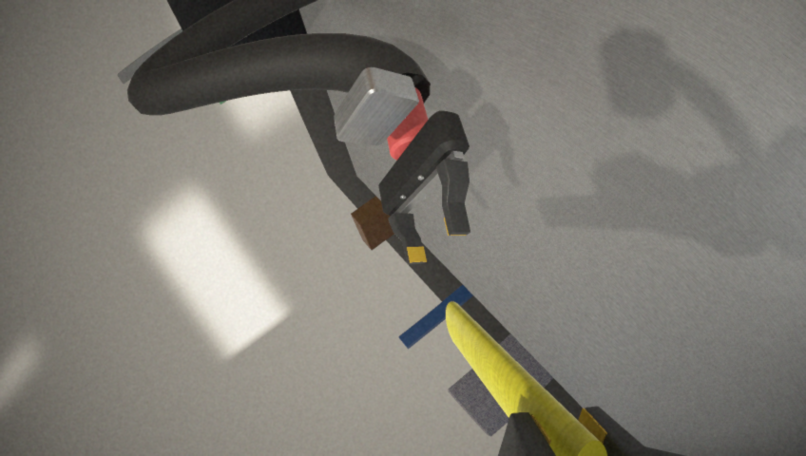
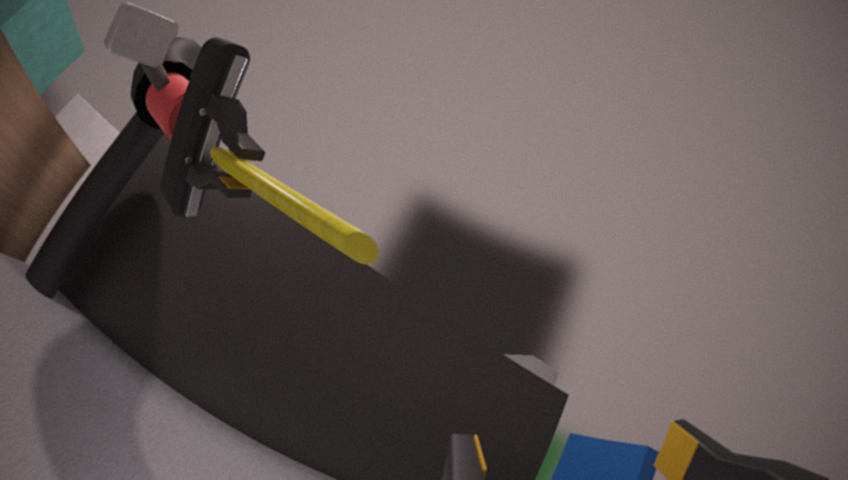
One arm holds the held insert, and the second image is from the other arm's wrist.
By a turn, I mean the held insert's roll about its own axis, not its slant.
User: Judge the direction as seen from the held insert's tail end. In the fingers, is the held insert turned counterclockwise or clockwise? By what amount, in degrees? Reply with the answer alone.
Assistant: 25.0° counterclockwise
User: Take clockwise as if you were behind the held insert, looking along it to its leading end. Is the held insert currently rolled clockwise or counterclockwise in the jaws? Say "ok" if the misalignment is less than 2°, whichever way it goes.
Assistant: counterclockwise
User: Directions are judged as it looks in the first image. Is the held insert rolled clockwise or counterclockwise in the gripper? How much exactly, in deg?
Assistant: 25.0° counterclockwise
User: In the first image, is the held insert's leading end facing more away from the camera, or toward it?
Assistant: away
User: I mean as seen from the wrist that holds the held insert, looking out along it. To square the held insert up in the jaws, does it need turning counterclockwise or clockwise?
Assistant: clockwise
